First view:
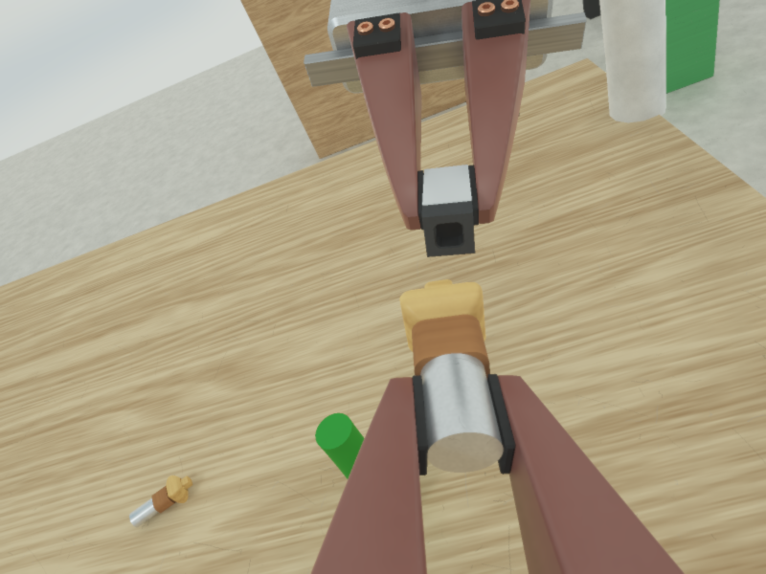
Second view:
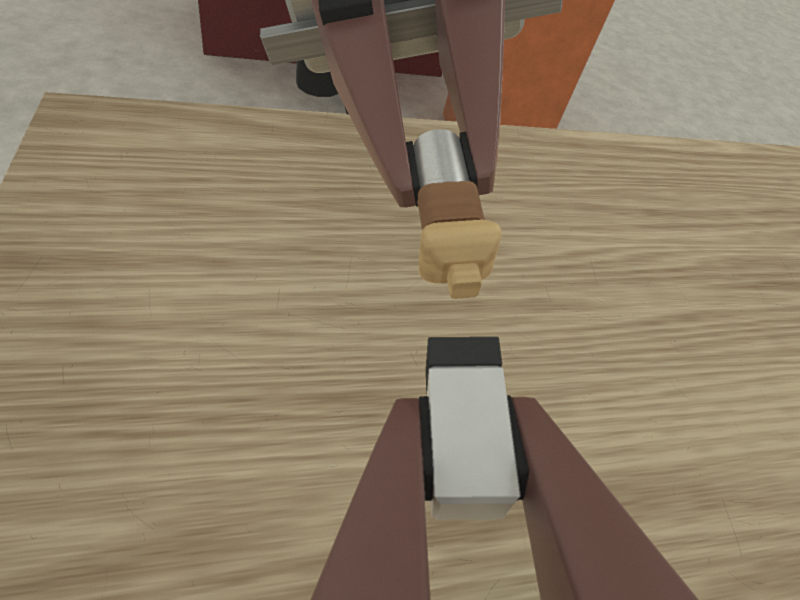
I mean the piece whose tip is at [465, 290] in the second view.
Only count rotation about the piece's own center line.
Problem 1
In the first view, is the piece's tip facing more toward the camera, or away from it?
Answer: Away
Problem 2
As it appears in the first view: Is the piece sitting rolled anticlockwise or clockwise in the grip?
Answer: Anticlockwise
